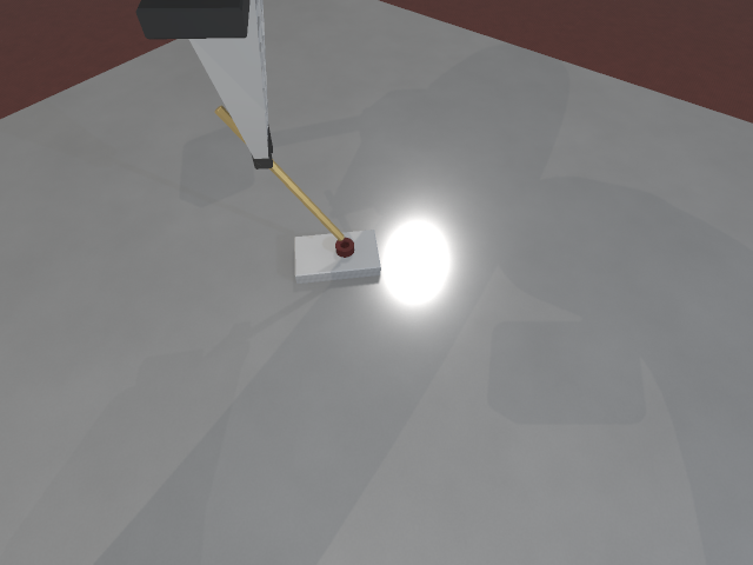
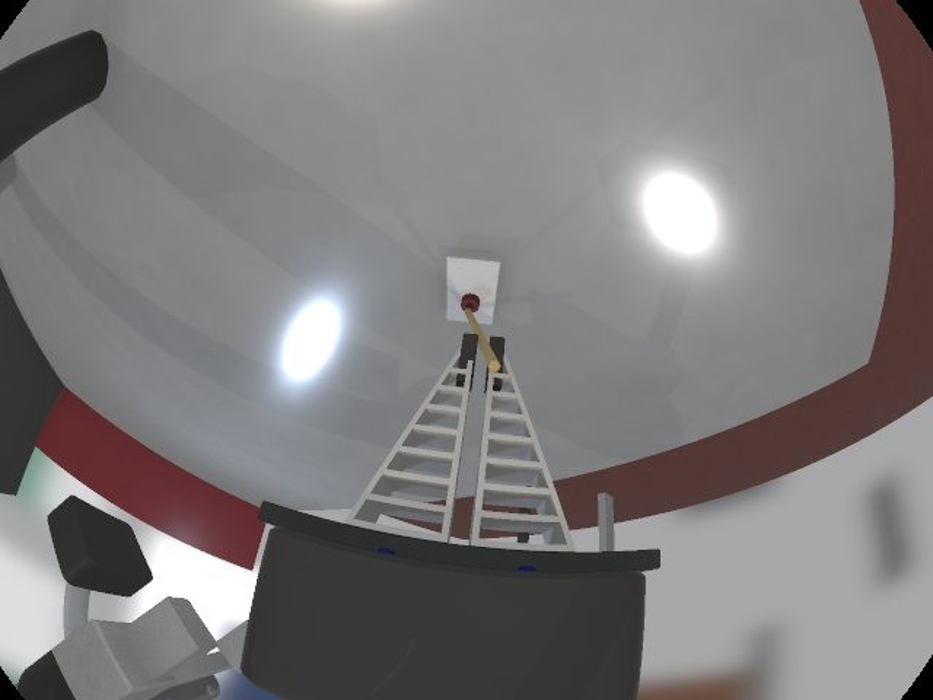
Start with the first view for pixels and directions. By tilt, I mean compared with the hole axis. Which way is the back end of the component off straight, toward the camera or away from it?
Away from the camera, by 11°.

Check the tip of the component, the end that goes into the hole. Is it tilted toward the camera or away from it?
Toward the camera

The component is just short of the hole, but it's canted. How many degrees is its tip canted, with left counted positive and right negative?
-32°

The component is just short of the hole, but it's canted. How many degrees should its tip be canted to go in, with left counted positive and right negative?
+32°

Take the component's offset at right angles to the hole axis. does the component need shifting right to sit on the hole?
yes

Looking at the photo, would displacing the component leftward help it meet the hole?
No

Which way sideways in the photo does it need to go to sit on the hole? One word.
right
